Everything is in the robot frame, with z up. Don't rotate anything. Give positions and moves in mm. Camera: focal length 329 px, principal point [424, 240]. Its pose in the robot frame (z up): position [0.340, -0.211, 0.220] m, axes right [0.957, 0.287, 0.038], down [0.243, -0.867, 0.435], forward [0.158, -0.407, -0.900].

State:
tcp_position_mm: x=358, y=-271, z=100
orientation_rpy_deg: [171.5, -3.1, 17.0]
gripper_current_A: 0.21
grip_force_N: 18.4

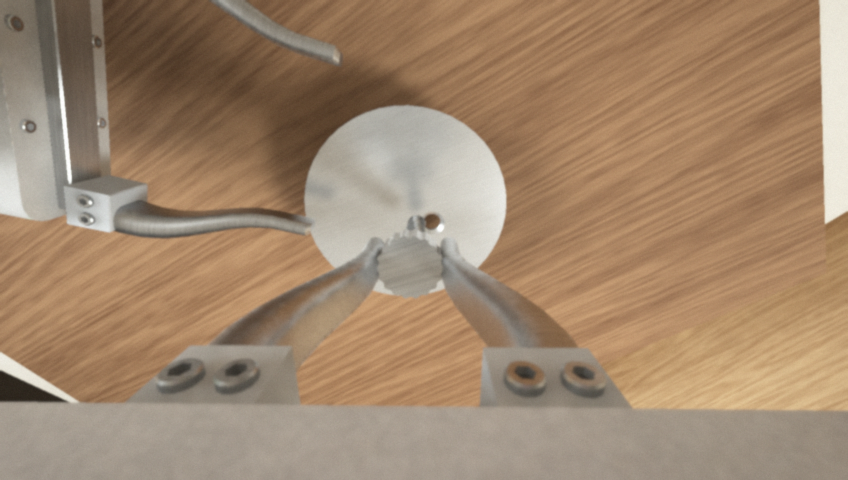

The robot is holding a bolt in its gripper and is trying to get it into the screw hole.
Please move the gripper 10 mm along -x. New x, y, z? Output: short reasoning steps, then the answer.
Now at x=358, y=-271, z=100
Move by x=-10, y=0, z=0
x: 358 - 10 = 348
y: -271 + 0 = -271
z: 100 + 0 = 100
Answer: x=348, y=-271, z=100
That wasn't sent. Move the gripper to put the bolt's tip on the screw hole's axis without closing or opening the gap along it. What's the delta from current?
x=11, y=-3, z=0
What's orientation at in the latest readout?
[171.5, -3.1, 17.0]
